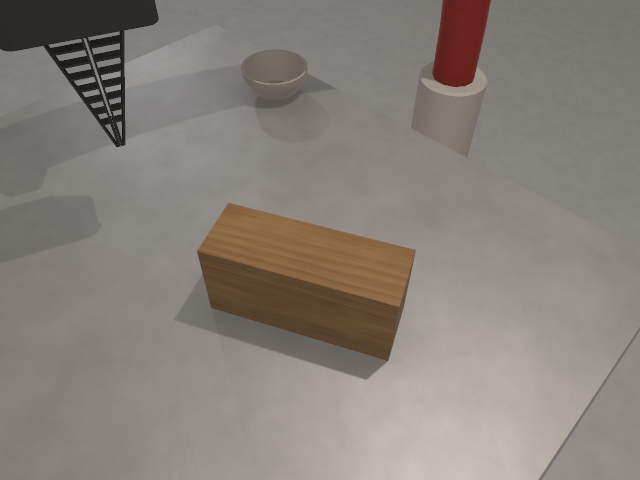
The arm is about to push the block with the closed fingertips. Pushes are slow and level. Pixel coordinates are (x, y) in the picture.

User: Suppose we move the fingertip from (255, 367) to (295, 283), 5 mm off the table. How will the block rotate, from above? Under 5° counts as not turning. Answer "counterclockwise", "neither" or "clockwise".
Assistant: clockwise
